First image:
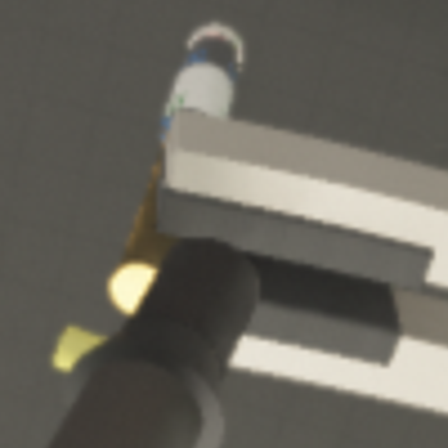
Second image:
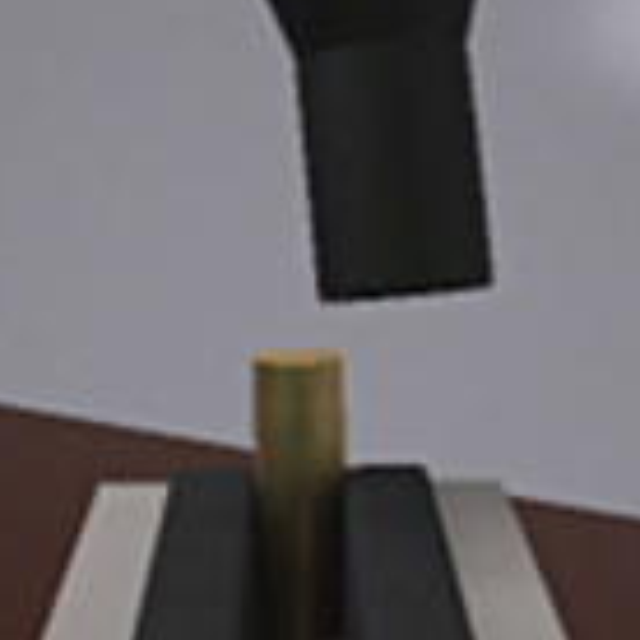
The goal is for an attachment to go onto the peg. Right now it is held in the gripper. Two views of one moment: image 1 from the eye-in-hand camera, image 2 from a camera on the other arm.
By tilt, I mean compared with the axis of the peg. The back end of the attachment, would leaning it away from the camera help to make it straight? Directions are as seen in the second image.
No
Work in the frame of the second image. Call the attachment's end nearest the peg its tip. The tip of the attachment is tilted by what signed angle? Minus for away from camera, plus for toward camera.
+8.1°
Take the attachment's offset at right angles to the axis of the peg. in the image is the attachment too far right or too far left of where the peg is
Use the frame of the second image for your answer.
too far right
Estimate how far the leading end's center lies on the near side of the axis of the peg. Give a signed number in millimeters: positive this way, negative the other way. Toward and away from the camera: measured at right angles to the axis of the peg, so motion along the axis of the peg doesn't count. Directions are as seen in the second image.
9.1
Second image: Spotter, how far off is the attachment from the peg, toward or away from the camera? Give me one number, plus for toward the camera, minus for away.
+9.1 mm
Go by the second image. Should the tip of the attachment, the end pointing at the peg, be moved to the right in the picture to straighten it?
No
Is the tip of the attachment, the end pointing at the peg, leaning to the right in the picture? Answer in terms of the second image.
Yes
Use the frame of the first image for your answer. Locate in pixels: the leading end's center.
[210, 280]
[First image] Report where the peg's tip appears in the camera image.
[140, 290]
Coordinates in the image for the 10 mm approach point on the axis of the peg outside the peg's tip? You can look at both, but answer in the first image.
[128, 327]
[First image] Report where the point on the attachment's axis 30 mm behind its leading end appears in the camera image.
[140, 414]
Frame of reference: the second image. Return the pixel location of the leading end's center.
[406, 295]
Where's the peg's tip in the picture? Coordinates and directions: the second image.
[297, 356]
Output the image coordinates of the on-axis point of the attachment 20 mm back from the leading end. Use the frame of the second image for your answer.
[381, 56]
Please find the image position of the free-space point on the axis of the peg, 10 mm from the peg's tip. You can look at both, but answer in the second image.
[296, 244]
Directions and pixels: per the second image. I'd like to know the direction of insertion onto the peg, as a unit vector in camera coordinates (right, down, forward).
[0.01, 0.98, 0.21]
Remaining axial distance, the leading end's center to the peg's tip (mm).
6.4 mm
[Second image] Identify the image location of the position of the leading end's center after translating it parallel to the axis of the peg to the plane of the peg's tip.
[406, 372]
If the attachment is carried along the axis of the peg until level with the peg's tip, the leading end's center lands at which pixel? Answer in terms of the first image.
[215, 257]
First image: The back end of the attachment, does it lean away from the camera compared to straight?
Yes
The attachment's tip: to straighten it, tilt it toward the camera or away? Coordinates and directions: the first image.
Away, by 5.0°.
